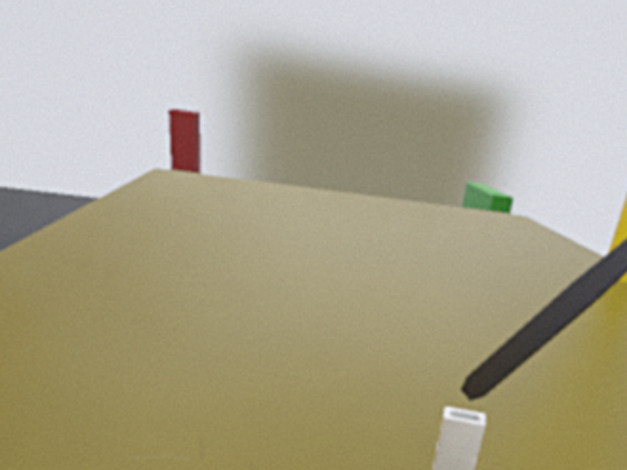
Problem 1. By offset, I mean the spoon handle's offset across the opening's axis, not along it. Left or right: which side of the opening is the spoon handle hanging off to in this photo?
left
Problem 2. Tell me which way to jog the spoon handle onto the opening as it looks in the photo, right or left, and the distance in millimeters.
Right, 1.1 millimeters
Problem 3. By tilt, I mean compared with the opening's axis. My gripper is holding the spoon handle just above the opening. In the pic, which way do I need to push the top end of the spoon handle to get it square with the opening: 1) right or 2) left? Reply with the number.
2
